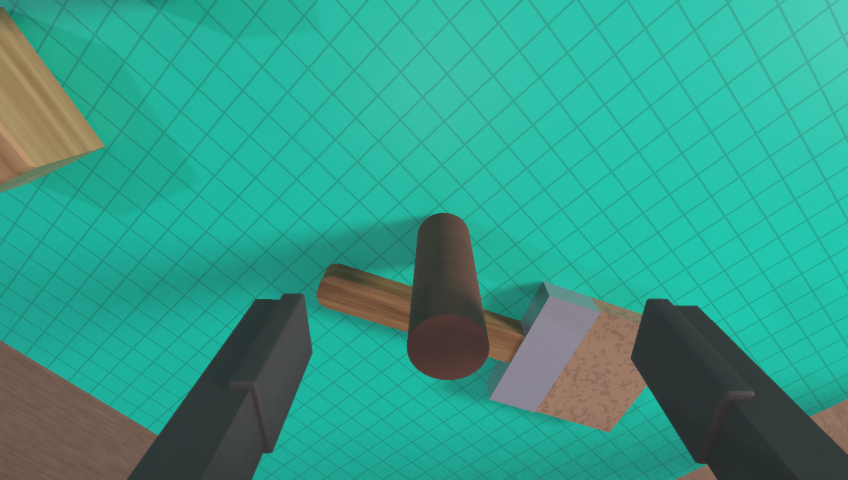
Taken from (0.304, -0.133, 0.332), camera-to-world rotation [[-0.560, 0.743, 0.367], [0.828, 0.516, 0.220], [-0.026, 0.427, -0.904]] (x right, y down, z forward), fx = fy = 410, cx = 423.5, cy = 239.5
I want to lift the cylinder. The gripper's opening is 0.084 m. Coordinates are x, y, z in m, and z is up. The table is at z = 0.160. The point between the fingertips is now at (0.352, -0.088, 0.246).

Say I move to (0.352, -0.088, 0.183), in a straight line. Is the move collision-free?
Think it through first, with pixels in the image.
Path of the gripper's tip: (471, 326) to (459, 228)
Height above the table: 0.086 m to 0.023 m
Nothing is in the way.
Answer: Yes.
